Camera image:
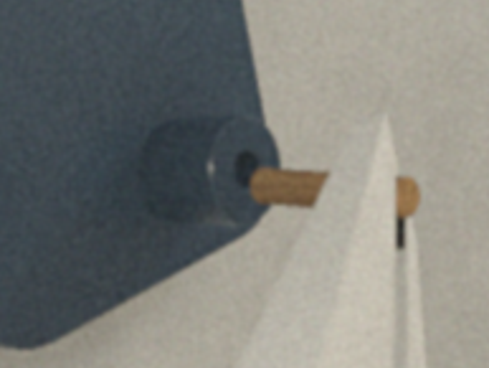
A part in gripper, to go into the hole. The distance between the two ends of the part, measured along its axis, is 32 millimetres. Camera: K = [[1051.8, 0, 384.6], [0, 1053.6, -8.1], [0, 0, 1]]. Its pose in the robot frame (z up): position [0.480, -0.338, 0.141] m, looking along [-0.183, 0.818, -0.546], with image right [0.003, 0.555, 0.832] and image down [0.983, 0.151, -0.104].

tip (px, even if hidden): (262, 185)
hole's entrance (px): (248, 169)
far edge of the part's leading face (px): (273, 185)
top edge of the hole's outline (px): (248, 150)
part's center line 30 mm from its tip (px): (396, 196)
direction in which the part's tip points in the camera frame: [-0.71, 0.08, 0.70]
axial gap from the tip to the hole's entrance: 2.9 mm
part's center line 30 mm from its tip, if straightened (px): (421, 184)
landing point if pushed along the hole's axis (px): (249, 185)
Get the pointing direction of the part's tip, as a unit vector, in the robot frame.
[-0.05, 0.19, -0.98]
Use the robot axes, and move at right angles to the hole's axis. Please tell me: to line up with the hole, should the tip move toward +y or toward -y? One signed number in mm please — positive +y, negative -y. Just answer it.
-0.3
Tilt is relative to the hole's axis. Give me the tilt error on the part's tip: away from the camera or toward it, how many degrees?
Away from the camera, 11°
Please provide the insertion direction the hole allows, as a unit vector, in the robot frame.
[0.00, 0.00, -1.00]
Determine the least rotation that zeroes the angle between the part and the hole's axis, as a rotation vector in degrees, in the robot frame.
[-11, -3, 0]
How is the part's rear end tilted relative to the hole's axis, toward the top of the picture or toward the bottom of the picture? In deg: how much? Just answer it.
down, 3°
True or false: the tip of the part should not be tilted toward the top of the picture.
True
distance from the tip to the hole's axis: 2.6 mm
